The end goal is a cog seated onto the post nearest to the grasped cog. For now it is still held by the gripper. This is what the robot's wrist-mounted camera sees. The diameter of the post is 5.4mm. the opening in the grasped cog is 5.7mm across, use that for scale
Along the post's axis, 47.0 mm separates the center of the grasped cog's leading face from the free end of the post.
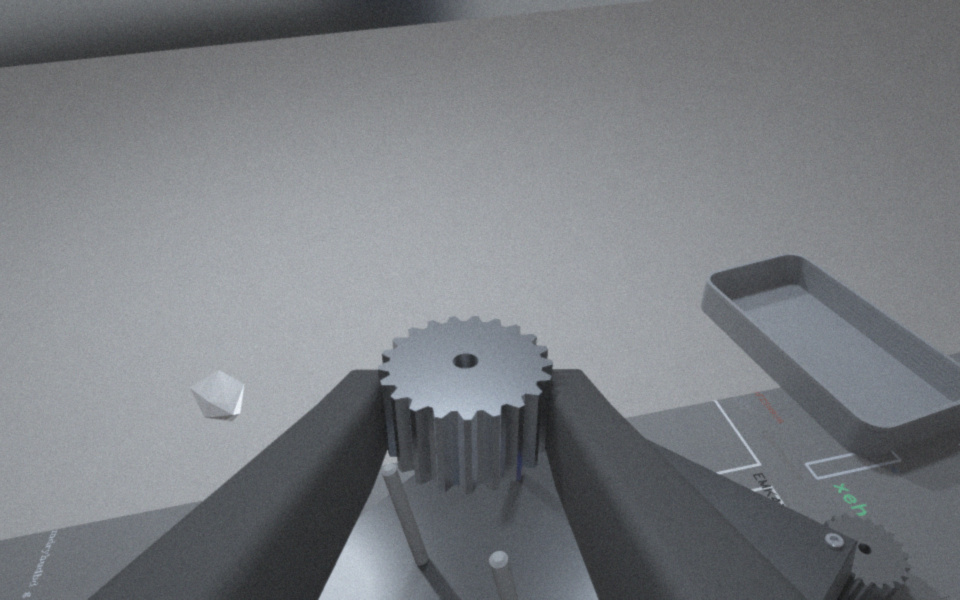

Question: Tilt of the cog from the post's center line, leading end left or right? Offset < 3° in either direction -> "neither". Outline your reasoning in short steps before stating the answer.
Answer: Leading end at (466, 431)
20 mm back along its center line: (465, 362)
If it were straight, that would be at (449, 363)
The difference has a component of 16.0 px right
At about 4.55 px/mm, that's 16.0 / 4.55 = 3.5 mm
Its rear end leans asin(3.5 / 20) = 10° that way, so its leading end points left
Final answer: left
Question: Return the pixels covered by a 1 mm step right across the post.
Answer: 3.6
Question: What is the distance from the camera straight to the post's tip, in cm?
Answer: 17.6 cm
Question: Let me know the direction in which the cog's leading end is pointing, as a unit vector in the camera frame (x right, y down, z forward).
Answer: [0.00, 0.87, 0.50]
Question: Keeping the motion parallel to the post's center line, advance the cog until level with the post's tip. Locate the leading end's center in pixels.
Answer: (499, 556)
